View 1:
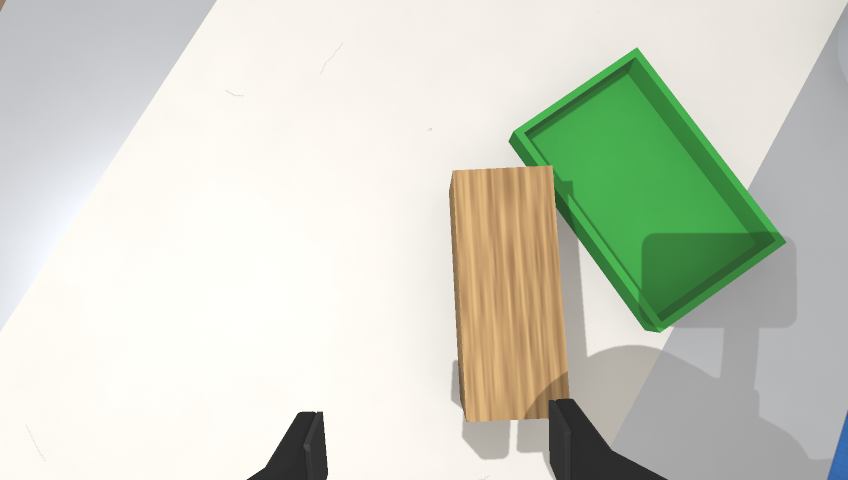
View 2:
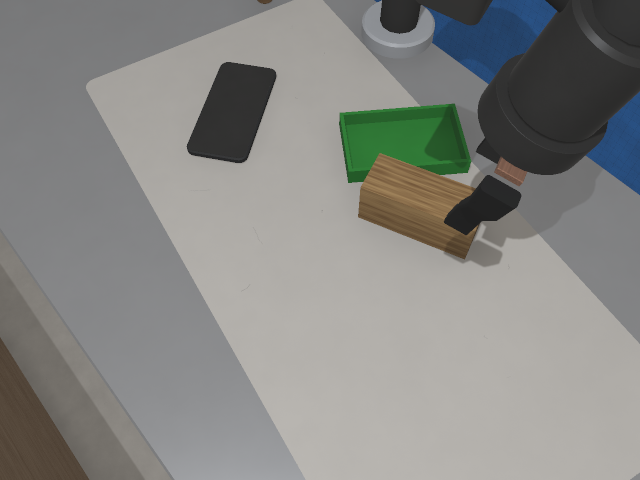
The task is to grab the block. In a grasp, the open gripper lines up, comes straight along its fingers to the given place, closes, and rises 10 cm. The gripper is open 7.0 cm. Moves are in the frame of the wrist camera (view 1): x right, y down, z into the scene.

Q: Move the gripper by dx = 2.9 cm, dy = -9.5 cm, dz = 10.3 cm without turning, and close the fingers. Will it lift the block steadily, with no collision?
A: Yes.

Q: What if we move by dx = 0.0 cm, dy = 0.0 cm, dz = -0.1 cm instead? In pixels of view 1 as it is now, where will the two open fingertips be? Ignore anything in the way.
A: [325, 443] and [549, 432]
